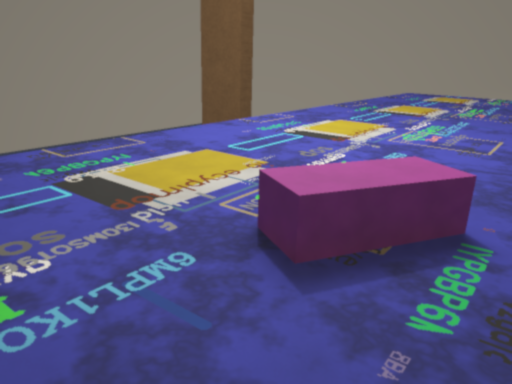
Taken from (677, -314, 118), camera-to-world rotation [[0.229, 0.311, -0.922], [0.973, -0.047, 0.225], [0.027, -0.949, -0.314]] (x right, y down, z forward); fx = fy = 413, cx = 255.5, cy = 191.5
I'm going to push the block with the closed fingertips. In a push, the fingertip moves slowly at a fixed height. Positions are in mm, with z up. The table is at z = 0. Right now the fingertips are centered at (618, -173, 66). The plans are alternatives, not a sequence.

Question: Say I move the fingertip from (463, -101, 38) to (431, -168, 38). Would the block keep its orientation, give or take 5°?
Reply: No

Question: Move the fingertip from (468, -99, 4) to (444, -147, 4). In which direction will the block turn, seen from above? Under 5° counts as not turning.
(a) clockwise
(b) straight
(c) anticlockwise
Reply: c

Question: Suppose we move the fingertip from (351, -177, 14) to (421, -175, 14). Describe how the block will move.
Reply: It slides along with almost no turn.

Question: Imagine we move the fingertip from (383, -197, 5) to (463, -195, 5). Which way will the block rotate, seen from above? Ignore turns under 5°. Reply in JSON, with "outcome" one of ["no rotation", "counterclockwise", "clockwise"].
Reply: {"outcome": "counterclockwise"}

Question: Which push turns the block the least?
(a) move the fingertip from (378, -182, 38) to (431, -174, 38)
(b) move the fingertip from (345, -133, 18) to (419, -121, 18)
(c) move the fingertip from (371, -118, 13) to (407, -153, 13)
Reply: (a)

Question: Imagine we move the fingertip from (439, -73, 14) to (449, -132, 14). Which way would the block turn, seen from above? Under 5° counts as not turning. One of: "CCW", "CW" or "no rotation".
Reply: CW

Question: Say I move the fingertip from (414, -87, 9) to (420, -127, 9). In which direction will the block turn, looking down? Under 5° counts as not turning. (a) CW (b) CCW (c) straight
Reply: c

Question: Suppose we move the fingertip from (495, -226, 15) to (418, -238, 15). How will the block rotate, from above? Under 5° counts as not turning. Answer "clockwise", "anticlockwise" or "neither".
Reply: clockwise

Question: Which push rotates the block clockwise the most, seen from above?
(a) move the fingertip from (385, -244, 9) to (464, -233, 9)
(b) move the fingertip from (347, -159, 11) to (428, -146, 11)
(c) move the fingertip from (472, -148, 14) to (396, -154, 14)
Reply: (b)
